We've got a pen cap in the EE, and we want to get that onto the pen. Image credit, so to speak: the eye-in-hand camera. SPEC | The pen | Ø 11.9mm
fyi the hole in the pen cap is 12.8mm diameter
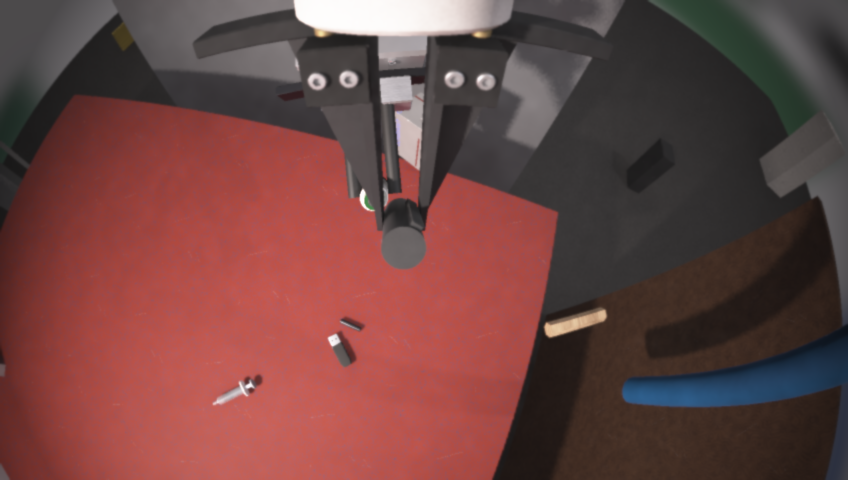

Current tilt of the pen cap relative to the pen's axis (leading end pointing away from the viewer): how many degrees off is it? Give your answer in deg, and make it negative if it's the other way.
3
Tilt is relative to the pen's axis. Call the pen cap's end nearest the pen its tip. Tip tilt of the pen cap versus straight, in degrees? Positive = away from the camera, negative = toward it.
+3°
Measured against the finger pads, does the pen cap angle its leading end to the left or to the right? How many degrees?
1° left
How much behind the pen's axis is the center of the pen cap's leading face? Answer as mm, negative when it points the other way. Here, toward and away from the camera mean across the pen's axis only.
1.6
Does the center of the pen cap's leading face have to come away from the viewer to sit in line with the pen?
No
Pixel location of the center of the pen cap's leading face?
[400, 213]
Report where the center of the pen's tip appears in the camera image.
[372, 203]
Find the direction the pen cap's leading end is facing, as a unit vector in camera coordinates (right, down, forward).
[-0.09, -0.33, 0.94]
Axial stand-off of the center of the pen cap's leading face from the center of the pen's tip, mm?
11.0 mm
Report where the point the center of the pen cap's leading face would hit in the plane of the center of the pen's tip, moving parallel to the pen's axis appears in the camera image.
[399, 207]
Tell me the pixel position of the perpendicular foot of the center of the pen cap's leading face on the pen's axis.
[371, 209]
